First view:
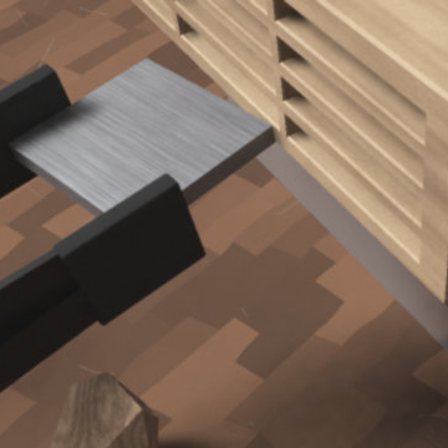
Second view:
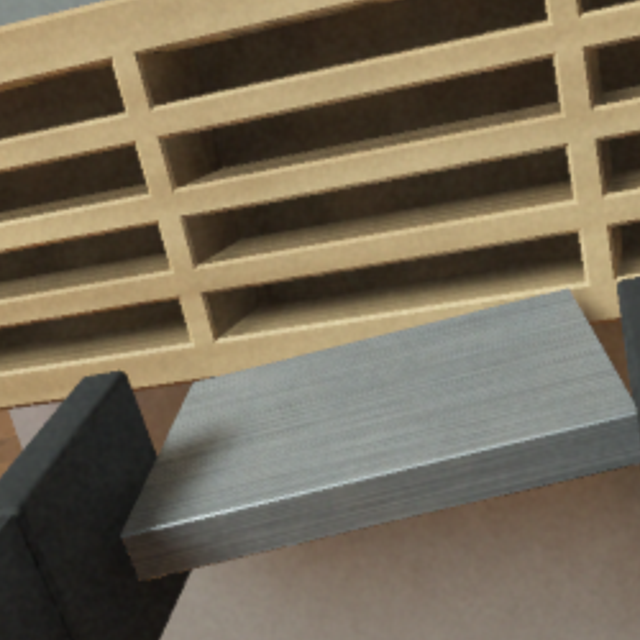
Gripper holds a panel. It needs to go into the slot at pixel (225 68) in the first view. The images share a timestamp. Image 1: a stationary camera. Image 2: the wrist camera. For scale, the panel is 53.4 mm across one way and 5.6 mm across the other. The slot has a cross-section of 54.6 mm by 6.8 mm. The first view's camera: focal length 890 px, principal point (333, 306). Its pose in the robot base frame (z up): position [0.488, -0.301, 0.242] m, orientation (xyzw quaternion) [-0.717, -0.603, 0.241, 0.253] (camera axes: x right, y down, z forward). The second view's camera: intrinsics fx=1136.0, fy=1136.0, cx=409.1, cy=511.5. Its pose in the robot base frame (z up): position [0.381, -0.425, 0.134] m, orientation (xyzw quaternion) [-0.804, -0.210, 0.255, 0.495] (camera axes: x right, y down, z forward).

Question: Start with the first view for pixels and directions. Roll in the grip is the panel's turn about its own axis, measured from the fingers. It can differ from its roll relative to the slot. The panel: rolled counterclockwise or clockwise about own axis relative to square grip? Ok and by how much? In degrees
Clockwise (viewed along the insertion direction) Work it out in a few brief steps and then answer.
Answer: Across its leading end, its midline runs from (206, 89) to (210, 106)
Square in the fingers, that would run from (206, 89) to (210, 105)
So it's rolled about 2° counterclockwise
=> Counterclockwise, 2 degrees
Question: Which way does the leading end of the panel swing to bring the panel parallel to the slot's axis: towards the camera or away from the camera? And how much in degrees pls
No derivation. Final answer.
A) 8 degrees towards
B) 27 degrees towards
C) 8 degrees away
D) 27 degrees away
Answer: A
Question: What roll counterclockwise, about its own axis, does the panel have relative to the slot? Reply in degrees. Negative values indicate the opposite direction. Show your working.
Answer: Across its leading end, its midline runs from (206, 89) to (210, 106)
Matched to the slot, that would run from (206, 89) to (210, 105)
So it's rolled about 2° counterclockwise
=> 2
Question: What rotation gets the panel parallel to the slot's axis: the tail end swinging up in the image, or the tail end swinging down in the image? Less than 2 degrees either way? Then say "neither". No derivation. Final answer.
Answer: Up
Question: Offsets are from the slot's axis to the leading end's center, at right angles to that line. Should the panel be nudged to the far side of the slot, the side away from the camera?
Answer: No
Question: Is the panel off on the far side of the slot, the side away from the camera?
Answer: Yes
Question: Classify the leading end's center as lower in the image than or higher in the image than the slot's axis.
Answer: Lower
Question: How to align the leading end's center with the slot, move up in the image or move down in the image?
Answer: Up
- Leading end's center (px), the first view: (208, 97)
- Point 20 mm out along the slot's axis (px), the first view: (159, 95)
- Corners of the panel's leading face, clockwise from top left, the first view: (147, 57), (272, 125), (276, 142), (152, 73)
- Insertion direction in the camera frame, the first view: [0.83, -0.45, 0.34]
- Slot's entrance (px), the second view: (388, 289)
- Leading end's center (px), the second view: (383, 354)
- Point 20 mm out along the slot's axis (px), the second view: (352, 328)
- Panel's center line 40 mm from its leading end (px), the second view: (381, 468)
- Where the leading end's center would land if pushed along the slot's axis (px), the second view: (392, 342)
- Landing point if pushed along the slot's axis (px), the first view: (226, 90)
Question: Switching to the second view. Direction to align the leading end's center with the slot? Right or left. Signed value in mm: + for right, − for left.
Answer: -0.6
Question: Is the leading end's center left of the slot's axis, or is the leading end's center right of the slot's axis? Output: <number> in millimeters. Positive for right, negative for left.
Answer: 0.6
